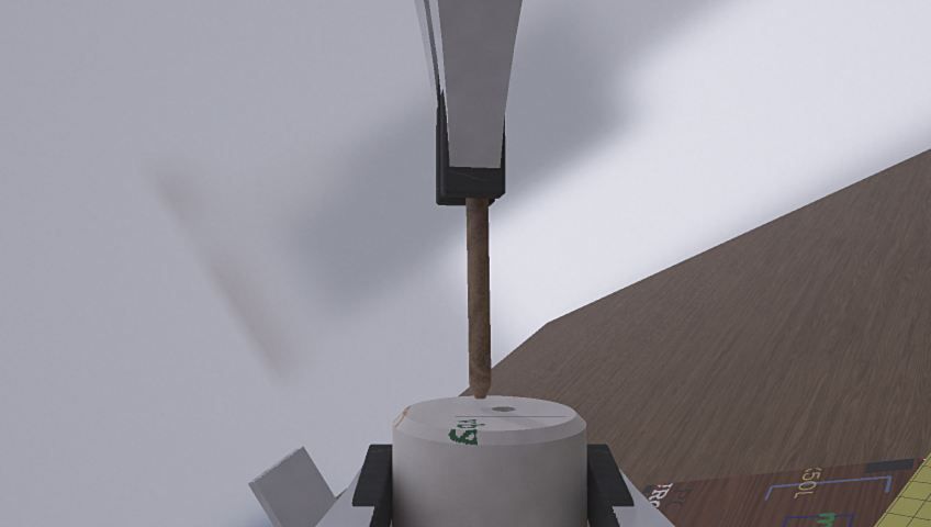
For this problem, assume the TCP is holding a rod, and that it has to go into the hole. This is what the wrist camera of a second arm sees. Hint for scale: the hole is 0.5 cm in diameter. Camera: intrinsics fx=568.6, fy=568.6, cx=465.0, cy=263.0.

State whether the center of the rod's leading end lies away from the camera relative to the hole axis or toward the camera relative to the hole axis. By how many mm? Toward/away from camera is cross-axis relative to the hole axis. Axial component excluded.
away, 2 mm
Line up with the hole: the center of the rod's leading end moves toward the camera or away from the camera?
toward
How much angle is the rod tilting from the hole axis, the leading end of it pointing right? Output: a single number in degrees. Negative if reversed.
0.8
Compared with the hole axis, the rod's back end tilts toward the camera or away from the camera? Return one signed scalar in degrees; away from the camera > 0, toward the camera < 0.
-3.4
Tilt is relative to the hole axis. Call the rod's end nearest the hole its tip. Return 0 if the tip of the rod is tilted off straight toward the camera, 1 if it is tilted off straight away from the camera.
1
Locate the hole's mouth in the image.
[503, 409]
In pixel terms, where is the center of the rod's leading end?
[480, 397]
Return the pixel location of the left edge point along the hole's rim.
[491, 408]
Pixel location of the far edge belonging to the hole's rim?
[503, 406]
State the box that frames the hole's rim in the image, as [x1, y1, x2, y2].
[491, 406, 516, 411]
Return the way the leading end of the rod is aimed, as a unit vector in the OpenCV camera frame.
[0.02, 1.00, 0.00]
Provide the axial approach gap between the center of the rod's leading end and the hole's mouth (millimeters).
2 mm
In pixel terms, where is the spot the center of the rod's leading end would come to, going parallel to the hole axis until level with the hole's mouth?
[480, 406]
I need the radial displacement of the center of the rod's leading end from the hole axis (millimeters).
5 mm
